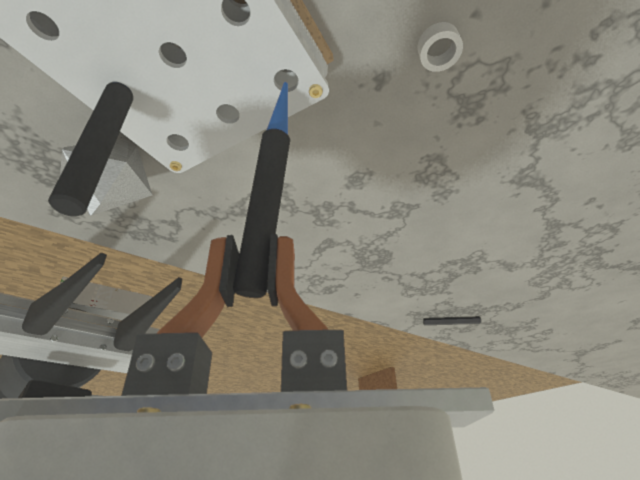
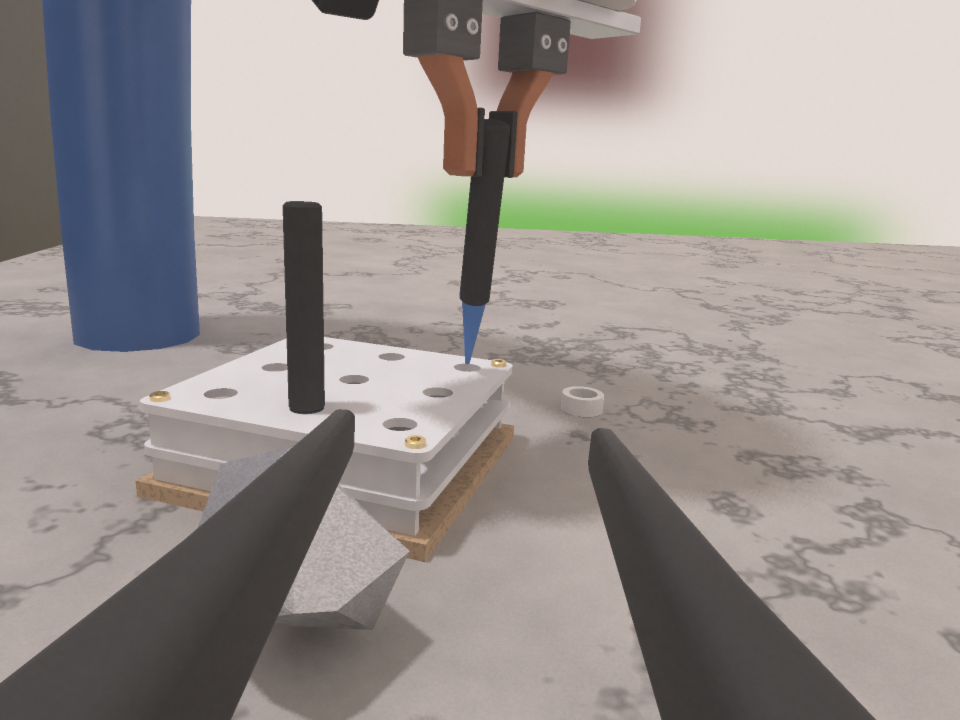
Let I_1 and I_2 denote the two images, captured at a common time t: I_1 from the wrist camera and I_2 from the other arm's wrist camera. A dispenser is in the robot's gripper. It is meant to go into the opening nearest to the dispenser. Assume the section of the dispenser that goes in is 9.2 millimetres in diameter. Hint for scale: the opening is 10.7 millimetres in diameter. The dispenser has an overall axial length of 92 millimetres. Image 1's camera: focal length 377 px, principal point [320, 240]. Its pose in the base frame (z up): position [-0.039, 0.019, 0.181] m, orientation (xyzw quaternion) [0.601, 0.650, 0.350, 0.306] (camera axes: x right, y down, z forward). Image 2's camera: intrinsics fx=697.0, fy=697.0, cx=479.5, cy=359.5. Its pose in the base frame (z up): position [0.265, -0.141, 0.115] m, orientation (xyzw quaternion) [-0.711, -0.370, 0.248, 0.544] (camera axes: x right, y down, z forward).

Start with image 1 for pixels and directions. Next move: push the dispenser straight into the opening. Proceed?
Not yet. Swing the dispenser's tail end 5° to the right and 13° nearer to the camera, pivoting on its tip. Then guide it straight in.
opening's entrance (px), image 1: [286, 80]
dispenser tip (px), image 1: [285, 83]
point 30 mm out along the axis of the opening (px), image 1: [284, 126]
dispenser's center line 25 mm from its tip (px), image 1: [277, 131]
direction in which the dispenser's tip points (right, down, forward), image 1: [0.10, -0.92, 0.38]
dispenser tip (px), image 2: [467, 363]
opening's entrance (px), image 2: [467, 367]
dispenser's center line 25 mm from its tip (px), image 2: [473, 306]
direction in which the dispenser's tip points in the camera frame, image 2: [-0.10, 0.86, 0.50]
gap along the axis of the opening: 1.9 mm
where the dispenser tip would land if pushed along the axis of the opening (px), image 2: [467, 367]
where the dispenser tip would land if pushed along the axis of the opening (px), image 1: [285, 81]
